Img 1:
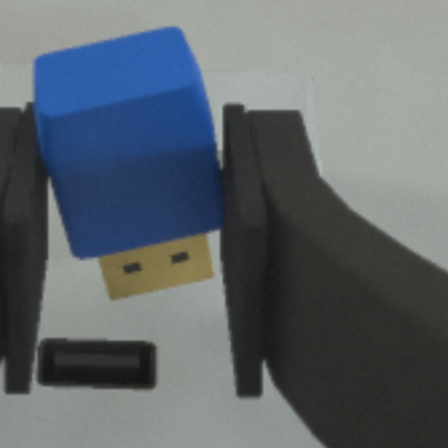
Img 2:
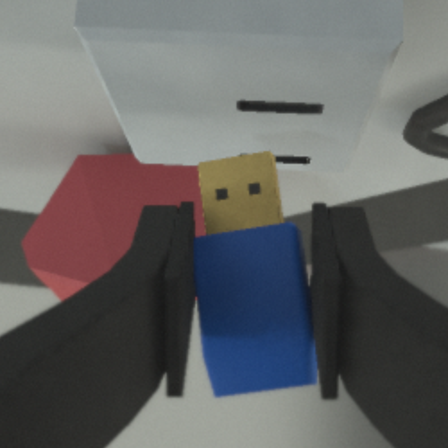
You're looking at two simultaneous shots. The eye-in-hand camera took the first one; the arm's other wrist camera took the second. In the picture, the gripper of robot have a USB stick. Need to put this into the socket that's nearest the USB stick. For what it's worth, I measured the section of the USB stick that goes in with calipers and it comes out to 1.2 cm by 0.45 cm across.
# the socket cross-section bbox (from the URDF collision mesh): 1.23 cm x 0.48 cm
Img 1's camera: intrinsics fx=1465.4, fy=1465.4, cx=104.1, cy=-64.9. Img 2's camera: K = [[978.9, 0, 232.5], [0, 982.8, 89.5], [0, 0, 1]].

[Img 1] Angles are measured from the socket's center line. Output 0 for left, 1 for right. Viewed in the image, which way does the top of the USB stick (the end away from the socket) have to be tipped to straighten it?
1
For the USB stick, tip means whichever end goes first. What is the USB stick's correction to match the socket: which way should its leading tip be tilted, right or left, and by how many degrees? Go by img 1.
Left, 10.1 degrees
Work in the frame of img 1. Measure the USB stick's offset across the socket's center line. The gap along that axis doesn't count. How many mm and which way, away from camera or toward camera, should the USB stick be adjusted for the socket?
8.1 mm toward the camera.
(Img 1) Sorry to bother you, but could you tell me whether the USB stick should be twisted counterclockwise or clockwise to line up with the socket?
Clockwise
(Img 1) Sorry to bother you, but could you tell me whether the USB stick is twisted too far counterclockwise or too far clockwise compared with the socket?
Counterclockwise
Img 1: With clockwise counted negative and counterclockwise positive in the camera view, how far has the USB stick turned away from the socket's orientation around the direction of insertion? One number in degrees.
+10.3°
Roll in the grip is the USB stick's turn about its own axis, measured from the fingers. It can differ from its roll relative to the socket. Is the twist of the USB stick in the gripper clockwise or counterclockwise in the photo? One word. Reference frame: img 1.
counterclockwise
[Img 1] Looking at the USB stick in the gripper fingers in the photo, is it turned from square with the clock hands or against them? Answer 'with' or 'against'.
against
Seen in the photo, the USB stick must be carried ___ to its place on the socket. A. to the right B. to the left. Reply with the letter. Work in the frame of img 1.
B
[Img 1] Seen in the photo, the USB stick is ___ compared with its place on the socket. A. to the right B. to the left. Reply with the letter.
A
